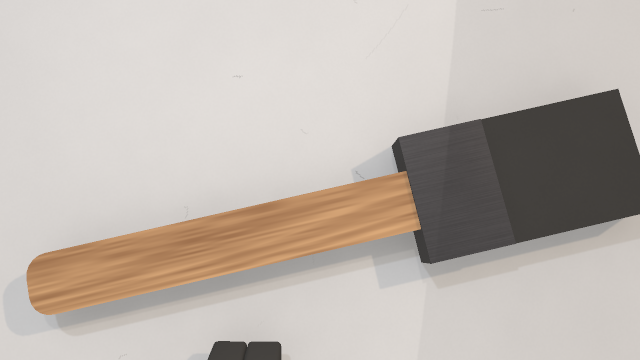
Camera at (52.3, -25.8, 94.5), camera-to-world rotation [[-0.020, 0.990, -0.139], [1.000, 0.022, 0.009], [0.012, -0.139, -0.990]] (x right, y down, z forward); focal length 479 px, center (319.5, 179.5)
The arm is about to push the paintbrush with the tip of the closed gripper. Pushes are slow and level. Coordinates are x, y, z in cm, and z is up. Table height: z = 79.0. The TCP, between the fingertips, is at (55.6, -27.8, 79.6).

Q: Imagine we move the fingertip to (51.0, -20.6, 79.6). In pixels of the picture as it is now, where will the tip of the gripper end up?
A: (481, 209)

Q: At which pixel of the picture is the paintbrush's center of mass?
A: (391, 205)

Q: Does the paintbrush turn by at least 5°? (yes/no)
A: yes

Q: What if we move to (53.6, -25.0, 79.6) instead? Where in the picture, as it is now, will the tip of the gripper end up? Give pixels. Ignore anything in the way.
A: (339, 291)

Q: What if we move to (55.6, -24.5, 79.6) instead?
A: (355, 358)
